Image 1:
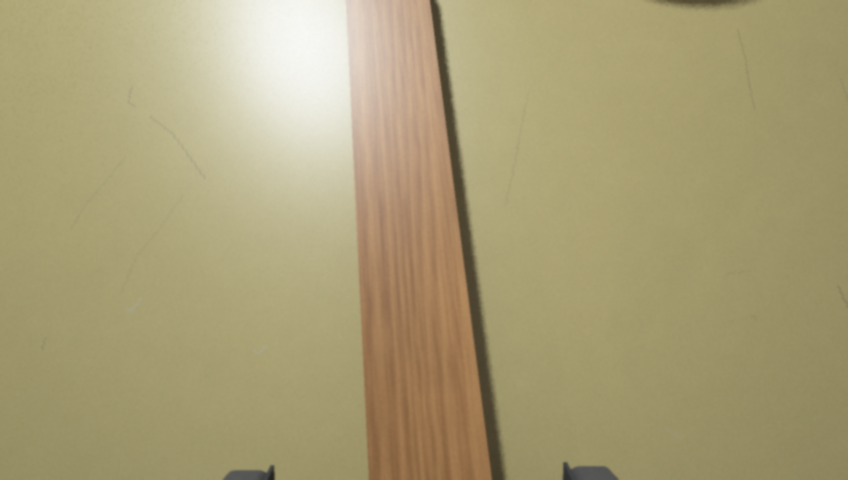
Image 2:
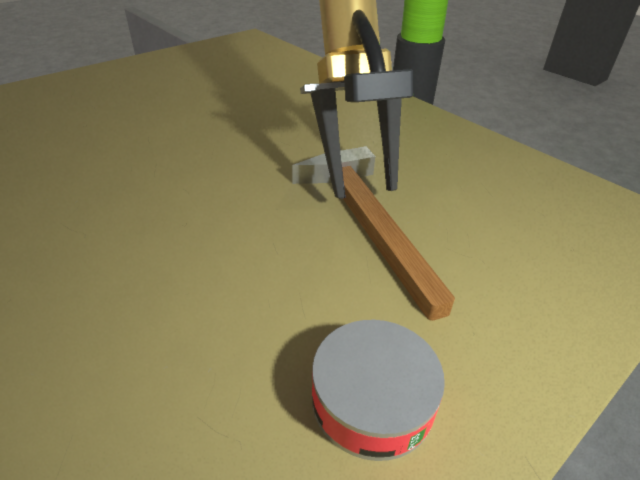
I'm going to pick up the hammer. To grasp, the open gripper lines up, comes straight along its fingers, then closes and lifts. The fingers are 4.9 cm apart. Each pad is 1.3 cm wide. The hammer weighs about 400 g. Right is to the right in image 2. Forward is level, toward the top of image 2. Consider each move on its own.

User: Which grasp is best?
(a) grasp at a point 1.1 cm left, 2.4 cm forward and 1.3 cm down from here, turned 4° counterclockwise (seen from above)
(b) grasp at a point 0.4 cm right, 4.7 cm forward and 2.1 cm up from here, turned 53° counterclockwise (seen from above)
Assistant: (a)

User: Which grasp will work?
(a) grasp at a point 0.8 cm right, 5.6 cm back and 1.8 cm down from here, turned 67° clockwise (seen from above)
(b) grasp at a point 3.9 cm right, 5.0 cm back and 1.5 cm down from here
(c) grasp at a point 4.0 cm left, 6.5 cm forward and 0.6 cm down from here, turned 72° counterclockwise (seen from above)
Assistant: (c)

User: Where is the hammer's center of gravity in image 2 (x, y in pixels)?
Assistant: (344, 173)
